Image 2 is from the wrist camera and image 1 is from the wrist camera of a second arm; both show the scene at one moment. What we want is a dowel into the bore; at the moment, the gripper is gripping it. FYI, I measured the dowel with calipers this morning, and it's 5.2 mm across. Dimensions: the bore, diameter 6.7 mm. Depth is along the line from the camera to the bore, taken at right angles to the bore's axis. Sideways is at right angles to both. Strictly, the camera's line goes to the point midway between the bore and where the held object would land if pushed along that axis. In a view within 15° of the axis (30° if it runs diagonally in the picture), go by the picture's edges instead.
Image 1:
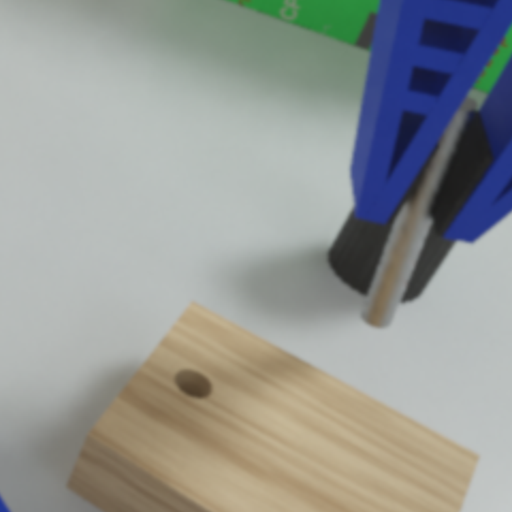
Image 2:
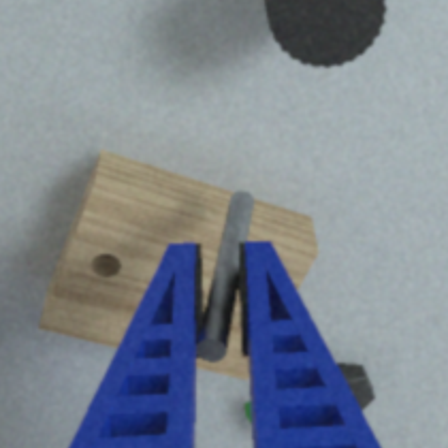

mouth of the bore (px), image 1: x=193, y=383
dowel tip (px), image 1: x=376, y=318
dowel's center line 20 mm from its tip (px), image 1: x=408, y=232
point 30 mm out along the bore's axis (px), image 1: x=256, y=257
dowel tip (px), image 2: x=242, y=201
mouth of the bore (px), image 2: x=106, y=265
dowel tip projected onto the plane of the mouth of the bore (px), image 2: x=240, y=182
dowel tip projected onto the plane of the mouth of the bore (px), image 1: x=358, y=346
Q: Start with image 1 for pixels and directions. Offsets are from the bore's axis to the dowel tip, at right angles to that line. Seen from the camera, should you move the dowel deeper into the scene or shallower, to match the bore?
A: Shallower
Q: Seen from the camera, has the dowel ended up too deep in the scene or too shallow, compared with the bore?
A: Too deep
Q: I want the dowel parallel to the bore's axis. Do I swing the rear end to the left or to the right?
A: right
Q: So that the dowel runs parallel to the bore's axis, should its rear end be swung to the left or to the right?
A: right
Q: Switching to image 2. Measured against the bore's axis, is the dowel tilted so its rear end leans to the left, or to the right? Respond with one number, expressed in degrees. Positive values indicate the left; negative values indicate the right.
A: 9.1
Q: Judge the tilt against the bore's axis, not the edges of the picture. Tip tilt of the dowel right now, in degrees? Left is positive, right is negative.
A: -9.1°
